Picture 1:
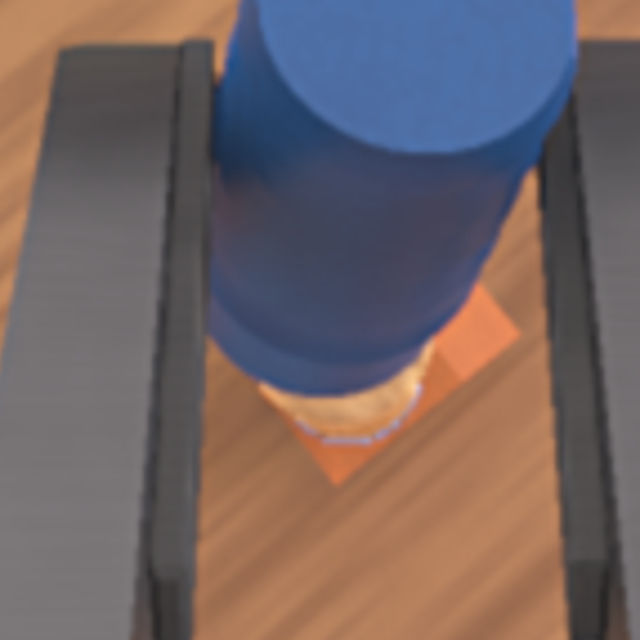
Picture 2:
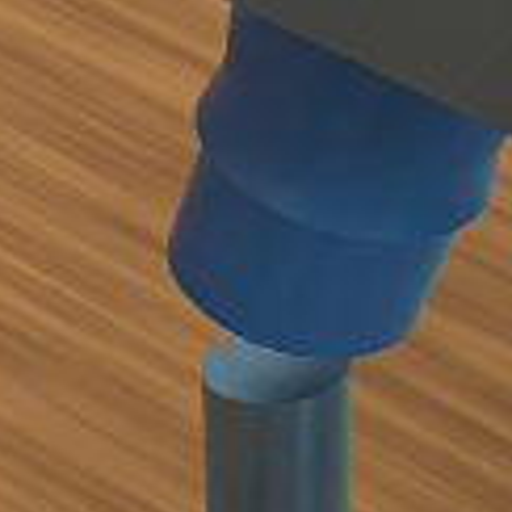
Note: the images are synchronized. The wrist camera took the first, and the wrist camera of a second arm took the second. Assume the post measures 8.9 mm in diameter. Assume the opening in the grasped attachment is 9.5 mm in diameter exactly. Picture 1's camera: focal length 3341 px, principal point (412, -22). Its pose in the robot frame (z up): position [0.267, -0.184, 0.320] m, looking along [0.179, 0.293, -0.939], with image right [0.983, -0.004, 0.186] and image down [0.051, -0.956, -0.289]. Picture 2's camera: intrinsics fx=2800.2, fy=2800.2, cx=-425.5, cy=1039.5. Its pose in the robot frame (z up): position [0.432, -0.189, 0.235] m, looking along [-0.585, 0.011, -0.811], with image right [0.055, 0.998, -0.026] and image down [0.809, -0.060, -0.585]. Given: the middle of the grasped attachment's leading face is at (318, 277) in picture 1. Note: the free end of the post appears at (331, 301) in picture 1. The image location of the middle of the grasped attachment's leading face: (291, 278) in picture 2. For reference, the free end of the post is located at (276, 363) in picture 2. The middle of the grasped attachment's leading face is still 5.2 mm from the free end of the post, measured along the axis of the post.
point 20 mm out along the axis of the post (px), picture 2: (273, 54)
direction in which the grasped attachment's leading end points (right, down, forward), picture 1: [-0.15, 0.43, 0.89]
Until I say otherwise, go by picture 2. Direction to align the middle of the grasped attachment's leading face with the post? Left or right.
left
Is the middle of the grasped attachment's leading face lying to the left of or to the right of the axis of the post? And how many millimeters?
1.0 mm right
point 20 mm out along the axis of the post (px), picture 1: (326, 281)
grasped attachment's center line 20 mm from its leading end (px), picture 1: (365, 148)
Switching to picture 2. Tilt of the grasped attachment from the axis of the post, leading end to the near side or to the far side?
far side
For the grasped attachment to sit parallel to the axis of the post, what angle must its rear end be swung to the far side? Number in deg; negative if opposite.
5
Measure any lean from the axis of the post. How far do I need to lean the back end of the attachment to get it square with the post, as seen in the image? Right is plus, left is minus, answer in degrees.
-19°
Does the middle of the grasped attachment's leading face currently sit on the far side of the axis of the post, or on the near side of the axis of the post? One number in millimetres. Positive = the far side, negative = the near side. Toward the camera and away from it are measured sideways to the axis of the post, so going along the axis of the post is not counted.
0.9
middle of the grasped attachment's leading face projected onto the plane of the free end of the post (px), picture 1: (320, 282)
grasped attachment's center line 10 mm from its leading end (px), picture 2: (348, 134)
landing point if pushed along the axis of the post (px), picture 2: (292, 354)
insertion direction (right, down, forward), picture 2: [0.18, 0.70, 0.69]
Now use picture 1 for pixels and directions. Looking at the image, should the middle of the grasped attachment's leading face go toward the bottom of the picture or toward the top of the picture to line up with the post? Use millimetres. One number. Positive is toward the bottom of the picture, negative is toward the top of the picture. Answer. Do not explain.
1.1
